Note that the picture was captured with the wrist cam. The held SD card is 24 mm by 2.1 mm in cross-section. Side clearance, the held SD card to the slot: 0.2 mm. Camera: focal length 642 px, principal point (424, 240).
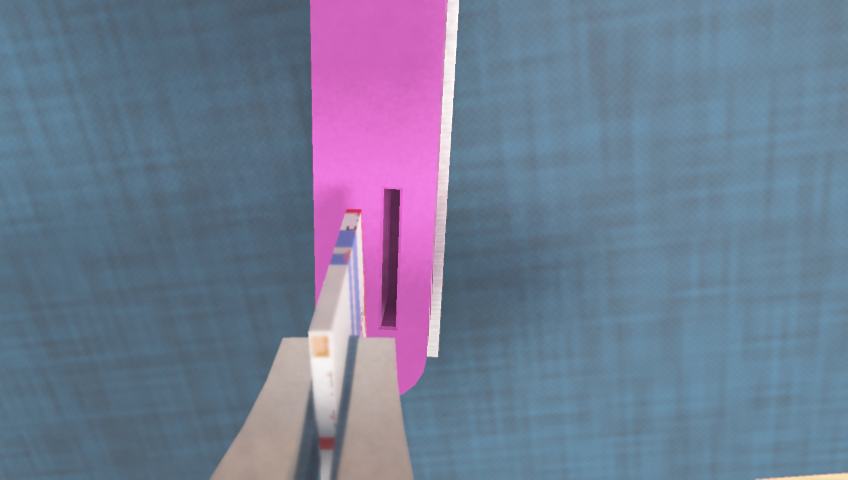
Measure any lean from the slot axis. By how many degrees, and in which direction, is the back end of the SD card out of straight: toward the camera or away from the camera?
2°, away from the camera

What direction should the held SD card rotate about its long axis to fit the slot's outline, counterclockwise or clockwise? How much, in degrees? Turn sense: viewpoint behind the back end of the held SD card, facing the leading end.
2° clockwise

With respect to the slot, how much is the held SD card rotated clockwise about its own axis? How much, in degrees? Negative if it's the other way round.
-2

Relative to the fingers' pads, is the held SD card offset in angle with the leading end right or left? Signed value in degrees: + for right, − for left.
0

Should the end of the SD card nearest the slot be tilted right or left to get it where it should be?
right

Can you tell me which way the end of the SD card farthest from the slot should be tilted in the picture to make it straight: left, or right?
Left

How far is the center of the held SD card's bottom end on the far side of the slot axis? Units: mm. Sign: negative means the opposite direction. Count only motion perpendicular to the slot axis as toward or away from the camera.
-0.2

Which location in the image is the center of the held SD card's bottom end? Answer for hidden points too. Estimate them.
(357, 285)

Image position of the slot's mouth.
(389, 261)

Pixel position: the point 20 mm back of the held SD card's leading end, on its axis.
(341, 365)

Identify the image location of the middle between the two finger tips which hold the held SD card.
(341, 352)

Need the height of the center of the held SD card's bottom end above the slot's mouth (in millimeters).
12.2

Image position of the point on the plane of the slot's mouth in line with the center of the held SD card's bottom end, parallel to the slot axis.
(369, 254)

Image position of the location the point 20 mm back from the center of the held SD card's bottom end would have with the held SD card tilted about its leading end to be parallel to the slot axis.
(332, 357)
